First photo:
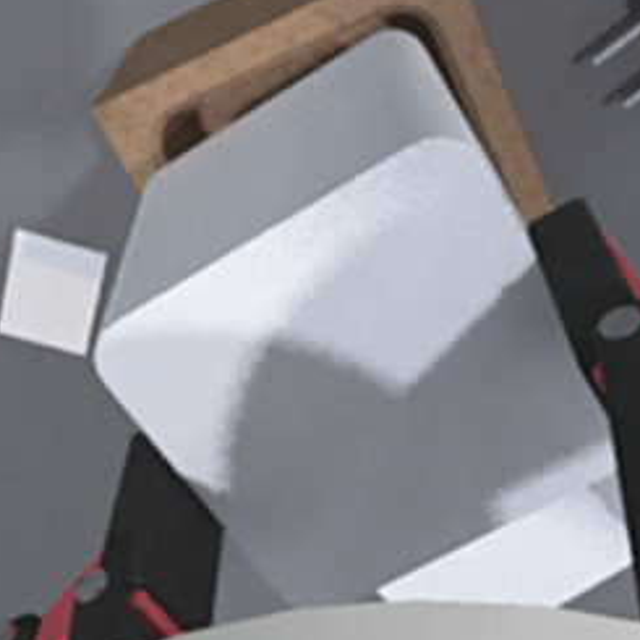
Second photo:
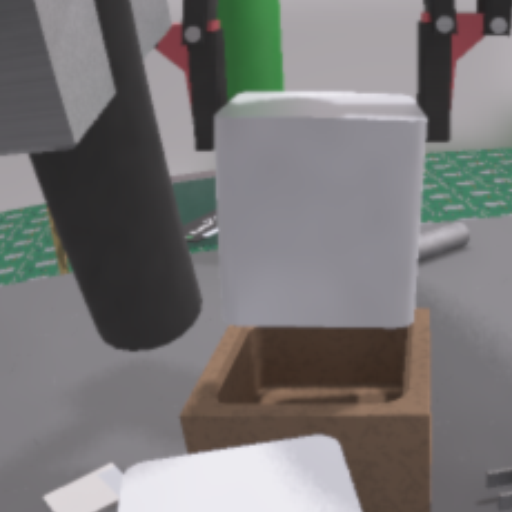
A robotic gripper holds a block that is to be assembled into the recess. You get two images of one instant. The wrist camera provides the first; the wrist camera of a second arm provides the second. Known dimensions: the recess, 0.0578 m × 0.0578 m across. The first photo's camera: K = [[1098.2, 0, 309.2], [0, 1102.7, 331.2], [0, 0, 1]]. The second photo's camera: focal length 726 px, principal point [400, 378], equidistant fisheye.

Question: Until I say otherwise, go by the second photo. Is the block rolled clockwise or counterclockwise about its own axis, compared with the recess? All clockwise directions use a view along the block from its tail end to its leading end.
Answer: counterclockwise
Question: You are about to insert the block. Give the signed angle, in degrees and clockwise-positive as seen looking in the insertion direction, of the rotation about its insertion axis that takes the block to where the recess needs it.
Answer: +6°
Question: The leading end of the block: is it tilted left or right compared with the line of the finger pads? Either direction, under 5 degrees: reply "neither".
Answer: neither
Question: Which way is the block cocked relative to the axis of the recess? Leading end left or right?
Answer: left
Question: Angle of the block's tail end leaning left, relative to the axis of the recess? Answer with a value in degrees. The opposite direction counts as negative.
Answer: -5
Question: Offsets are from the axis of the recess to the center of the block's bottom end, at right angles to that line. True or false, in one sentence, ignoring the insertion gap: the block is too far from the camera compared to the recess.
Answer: True, it is too far from the camera.
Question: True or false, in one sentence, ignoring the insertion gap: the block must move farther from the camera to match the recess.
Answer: False, it must not move farther from the camera.
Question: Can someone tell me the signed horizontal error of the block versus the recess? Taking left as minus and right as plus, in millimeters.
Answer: +3 mm
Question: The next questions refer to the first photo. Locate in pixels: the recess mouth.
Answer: [341, 197]
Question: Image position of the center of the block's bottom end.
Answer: [347, 233]
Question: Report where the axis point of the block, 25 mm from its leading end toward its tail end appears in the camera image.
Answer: [356, 293]
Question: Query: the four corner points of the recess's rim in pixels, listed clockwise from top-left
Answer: [145, 129], [419, 1], [529, 261], [277, 360]
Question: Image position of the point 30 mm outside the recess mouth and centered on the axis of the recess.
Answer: [338, 264]
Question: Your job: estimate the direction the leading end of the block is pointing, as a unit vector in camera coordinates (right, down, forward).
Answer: [-0.03, -0.46, 0.89]
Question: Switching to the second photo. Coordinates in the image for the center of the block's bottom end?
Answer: [319, 289]
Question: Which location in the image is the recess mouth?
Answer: [317, 354]
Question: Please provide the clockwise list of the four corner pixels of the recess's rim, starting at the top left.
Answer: [251, 319], [407, 316], [402, 399], [210, 400]
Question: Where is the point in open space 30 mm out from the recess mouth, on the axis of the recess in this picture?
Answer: [309, 269]
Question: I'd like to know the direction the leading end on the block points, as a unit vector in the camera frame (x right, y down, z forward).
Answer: [-0.05, 0.87, 0.49]
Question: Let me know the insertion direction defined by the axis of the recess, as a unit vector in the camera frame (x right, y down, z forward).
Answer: [0.03, 0.87, 0.49]
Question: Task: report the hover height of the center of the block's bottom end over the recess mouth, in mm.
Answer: 22
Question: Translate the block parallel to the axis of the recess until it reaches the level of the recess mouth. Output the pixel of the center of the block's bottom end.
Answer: [325, 352]
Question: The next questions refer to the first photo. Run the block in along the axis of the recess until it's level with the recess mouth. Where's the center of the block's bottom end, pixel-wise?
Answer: [349, 185]
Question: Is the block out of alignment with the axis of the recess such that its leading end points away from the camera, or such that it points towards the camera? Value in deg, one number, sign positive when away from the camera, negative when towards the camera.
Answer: 3
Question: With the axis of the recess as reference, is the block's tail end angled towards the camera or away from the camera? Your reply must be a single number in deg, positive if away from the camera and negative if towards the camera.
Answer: -3
